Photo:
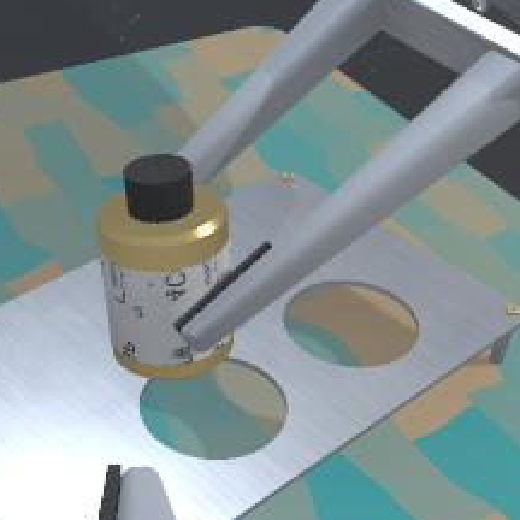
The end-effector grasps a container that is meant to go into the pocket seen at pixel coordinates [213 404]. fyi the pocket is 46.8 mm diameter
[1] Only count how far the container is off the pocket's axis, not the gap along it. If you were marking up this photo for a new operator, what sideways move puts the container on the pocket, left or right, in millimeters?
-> Right, 13.5 mm
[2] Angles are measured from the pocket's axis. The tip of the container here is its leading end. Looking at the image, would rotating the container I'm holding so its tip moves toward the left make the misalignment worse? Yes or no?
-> No
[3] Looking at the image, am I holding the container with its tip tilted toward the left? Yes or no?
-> No
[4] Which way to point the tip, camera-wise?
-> Away from the camera.
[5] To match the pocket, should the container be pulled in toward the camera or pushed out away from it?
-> Pulled in
